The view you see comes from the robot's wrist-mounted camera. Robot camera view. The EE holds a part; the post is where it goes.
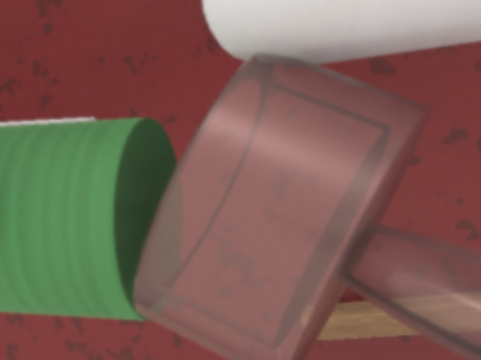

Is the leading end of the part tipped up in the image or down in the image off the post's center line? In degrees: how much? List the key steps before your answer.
Leading end at (205, 184)
20 mm back along its center line: (397, 268)
If it were straight, that would be at (417, 180)
The difference has a component of 88.9 px down in the image
At about 10.4 px/mm, that's 88.9 / 10.4 = 8.5 mm
Its rear end leans asin(8.5 / 20) = 25° that way, so its leading end points up in the image
Answer: 25° up

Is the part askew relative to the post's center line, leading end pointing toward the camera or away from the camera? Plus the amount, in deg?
5° toward

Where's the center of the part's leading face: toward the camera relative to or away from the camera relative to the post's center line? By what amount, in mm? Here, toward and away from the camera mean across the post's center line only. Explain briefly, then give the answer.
Leading end at (205, 184), post at (151, 218)
Gap along the axis ≈ 7.2 mm
Pushed straight on, it lands at (138, 185)
Its miss has a component of 12.0 px toward the camera
Scale that way ≈ 3.13 px/mm
Offset = 12.0 / 3.13 = 3.8 mm
Answer: 3.8 mm toward

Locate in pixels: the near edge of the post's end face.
(113, 220)

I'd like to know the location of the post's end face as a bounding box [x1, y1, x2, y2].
[113, 117, 183, 320]

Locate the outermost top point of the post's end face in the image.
(150, 117)

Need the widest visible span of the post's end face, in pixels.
203

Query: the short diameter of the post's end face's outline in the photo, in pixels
70

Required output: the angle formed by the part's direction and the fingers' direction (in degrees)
39

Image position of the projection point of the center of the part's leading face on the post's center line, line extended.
(215, 219)
